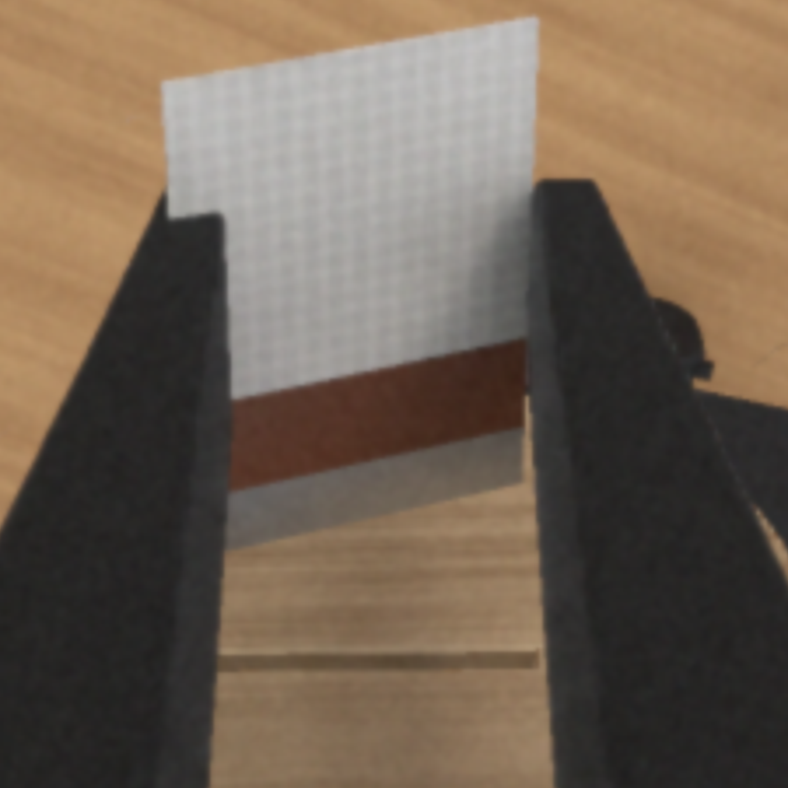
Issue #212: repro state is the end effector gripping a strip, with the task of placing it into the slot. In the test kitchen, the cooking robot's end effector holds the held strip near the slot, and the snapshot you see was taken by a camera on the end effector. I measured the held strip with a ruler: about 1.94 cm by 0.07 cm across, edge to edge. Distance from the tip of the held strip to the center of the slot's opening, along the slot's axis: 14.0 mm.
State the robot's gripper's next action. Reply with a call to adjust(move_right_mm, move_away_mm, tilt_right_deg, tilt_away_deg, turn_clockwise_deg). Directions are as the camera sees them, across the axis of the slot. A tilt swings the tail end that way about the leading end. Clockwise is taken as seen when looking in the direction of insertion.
adjust(-1.0, 3.2, -8, -2, 26)
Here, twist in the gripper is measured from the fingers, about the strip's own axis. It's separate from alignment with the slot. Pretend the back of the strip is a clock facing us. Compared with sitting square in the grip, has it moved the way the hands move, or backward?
It has moved backward, 20°.
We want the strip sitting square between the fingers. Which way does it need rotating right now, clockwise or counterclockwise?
It needs rotating clockwise, by 20°.
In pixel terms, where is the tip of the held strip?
[356, 517]
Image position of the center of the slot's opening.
[365, 658]
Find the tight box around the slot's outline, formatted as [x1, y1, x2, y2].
[198, 647, 535, 668]
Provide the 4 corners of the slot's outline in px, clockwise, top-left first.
[202, 651], [535, 647], [533, 665], [198, 668]
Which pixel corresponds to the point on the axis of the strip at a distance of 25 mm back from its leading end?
[354, 128]
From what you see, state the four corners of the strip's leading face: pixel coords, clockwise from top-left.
[186, 551], [516, 476], [521, 483], [190, 560]
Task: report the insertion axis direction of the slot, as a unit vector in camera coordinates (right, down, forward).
[0.13, 0.82, 0.56]
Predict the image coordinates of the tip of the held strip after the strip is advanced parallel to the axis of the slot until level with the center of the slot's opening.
[389, 694]
